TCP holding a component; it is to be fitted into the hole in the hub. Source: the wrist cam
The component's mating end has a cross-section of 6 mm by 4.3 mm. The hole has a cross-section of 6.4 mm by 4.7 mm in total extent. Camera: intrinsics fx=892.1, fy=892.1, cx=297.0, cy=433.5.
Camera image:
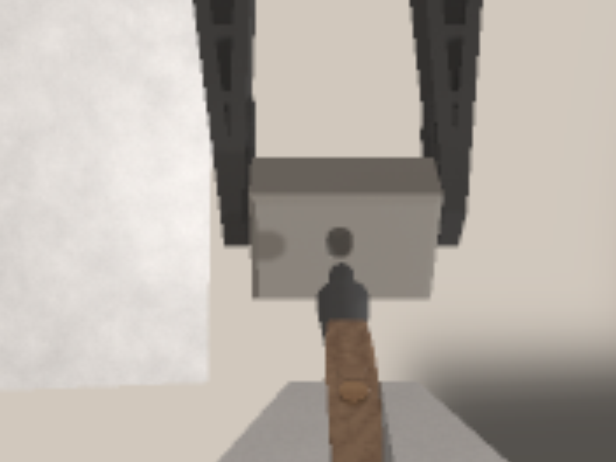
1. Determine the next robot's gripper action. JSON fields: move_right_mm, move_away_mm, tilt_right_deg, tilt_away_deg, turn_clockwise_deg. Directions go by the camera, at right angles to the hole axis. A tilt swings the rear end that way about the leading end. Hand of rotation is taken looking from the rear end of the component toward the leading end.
{"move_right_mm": 0.0, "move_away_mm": 0.0, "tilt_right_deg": 0, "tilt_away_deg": 0, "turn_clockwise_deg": 0}
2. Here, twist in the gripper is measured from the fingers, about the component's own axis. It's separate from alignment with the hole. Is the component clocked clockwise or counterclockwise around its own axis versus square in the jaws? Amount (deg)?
Unclear from this view: probably between 5 degrees clockwise and 24 degrees counterclockwise. I'd look again from closer, or from another side.
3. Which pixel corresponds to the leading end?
(340, 275)
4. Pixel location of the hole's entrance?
(338, 243)
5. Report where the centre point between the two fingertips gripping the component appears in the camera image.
(351, 413)
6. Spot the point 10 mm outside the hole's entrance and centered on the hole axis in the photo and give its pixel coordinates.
(340, 272)
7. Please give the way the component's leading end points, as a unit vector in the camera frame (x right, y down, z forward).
[0.00, -0.67, 0.74]
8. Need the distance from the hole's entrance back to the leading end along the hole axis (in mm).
11 mm
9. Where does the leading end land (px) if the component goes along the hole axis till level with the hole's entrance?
(338, 243)
